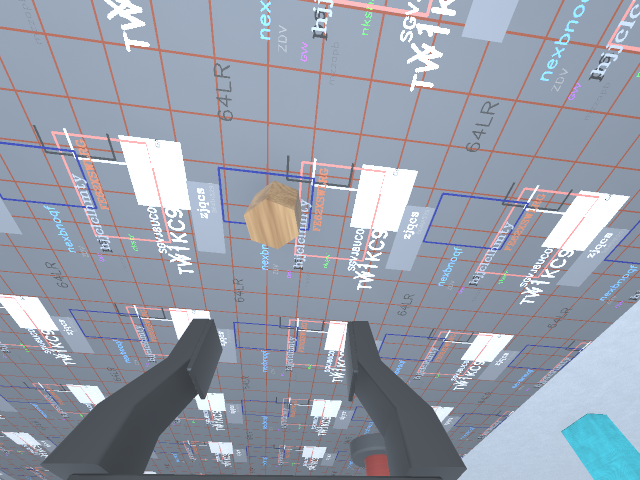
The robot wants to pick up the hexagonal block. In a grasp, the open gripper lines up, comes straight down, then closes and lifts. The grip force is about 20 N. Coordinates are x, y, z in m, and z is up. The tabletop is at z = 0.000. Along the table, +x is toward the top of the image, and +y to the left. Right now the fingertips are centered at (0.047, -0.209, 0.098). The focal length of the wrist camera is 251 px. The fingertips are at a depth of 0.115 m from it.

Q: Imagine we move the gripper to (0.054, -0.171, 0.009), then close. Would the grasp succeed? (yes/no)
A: no

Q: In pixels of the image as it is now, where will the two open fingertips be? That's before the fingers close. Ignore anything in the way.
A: (206, 225) and (284, 226)

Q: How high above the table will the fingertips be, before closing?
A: 0.009 m

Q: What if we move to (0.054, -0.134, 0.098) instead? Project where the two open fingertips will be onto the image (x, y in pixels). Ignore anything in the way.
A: (45, 324) and (177, 326)

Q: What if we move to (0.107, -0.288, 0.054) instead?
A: (387, 175) and (508, 178)

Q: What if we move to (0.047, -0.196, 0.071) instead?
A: (211, 291) and (317, 293)

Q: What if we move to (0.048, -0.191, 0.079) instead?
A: (195, 302) and (307, 304)
